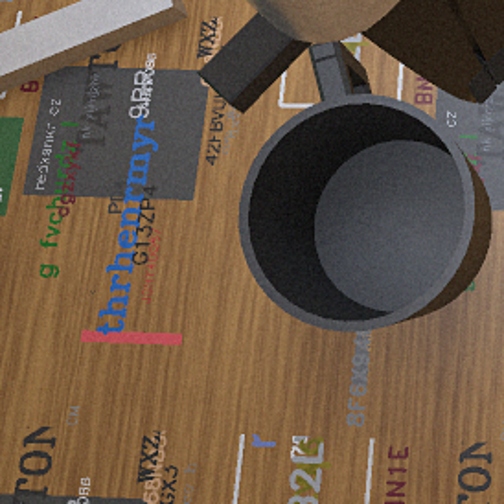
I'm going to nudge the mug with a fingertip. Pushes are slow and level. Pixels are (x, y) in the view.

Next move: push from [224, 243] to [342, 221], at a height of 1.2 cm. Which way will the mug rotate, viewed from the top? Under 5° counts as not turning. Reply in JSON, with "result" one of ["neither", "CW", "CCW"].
{"result": "neither"}

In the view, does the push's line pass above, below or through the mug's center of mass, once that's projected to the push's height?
Through it

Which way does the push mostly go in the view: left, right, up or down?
right
